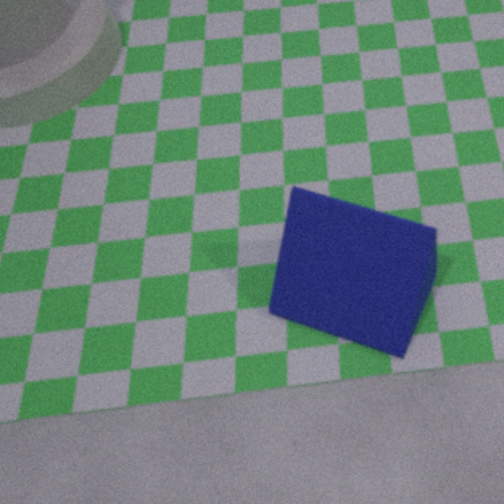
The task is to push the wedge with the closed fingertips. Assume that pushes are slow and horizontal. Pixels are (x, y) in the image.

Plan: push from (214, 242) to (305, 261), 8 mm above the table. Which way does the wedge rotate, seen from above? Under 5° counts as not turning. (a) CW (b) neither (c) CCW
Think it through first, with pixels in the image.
In the image, it goes mostly right.
The center of mass is at (356, 268). Projected to the push's height, it's at (357, 274).
The push's line passes through the center of mass.
Pushing right, through the center of mass, slides it with almost no turn.
Answer: b
